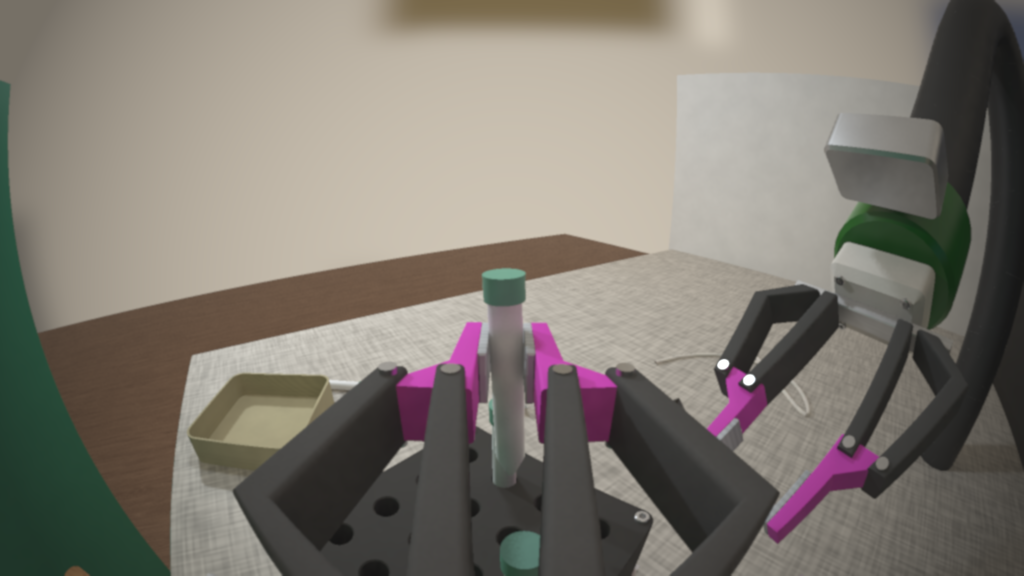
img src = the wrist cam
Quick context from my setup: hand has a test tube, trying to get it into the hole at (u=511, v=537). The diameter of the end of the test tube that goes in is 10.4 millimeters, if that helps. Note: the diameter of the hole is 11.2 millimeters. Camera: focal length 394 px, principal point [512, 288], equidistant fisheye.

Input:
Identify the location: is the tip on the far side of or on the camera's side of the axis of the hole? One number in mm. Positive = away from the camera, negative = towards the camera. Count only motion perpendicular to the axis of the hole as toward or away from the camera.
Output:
12.6
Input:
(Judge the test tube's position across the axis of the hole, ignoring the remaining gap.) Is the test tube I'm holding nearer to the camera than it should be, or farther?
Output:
It's farther than it should be.
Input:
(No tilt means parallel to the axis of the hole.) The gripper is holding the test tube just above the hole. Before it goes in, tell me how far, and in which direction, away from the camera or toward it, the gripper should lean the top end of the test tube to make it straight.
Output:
2 degrees, toward the camera
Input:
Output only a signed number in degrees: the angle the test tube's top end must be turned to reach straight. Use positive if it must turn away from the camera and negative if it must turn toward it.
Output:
-2
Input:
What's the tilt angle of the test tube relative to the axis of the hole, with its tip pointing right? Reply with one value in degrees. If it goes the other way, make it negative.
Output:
2
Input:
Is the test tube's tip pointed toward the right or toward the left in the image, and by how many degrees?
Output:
Toward the right, 2°
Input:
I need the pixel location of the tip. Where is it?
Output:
[511, 473]
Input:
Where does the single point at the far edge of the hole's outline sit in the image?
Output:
[511, 526]
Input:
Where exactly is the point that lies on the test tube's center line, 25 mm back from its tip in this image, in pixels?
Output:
[509, 420]
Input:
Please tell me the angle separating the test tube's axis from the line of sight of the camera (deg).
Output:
47
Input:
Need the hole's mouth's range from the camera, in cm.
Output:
16.2 cm
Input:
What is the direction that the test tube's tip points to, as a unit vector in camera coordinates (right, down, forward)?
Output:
[0.03, 0.96, 0.28]
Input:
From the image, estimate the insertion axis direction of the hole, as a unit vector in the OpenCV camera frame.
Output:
[-0.01, 0.95, 0.31]
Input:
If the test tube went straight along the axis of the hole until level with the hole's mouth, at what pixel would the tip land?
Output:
[510, 513]
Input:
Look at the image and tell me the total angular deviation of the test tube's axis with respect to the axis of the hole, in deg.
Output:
3
